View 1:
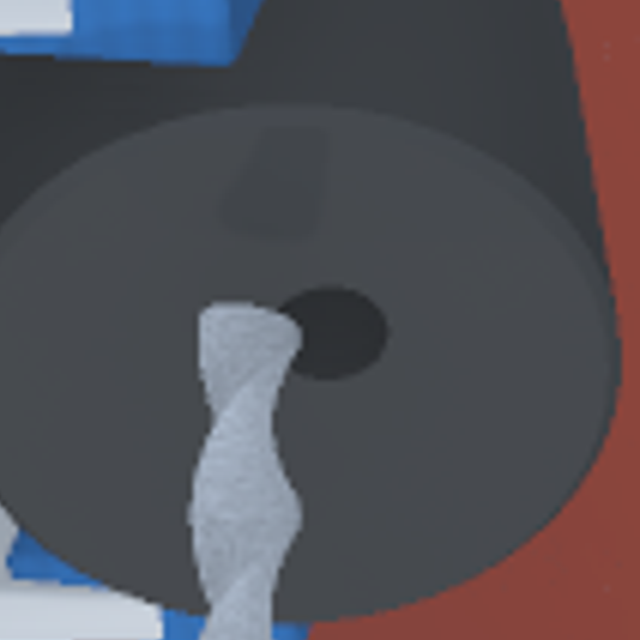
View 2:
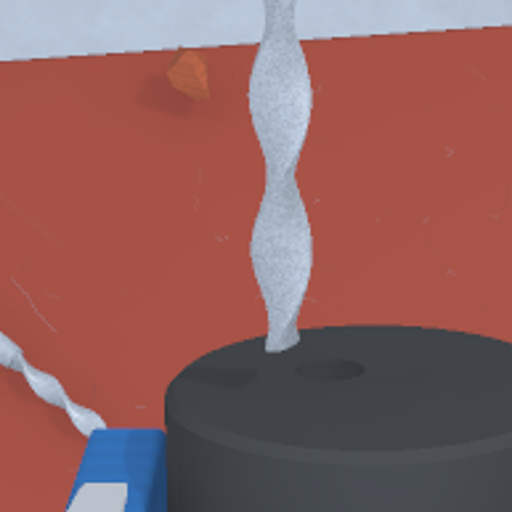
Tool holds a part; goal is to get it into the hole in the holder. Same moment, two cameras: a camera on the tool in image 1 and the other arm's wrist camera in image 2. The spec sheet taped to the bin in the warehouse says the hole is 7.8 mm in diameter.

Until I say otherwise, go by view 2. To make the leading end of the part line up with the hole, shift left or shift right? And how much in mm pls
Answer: 5.1 mm right
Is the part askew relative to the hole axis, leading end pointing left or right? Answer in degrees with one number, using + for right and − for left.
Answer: 0
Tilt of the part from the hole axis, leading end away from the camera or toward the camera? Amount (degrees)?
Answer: 1° away
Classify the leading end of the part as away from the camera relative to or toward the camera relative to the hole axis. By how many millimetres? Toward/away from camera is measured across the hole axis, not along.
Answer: 4.5 mm toward
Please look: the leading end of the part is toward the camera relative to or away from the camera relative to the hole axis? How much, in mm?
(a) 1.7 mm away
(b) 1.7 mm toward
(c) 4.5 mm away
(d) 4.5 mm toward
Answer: d
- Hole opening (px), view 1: (328, 334)
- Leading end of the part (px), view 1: (250, 324)
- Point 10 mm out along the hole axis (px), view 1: (333, 434)
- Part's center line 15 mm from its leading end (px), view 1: (247, 484)
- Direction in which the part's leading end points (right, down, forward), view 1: [0.01, -0.62, 0.79]
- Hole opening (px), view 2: (330, 369)
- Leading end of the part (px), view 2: (282, 342)
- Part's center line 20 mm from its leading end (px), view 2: (280, 158)
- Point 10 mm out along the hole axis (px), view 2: (329, 282)
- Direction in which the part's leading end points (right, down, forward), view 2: [-0.01, 0.98, 0.19]
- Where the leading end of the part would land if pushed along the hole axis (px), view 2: (283, 383)
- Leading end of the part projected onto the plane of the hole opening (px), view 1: (249, 280)
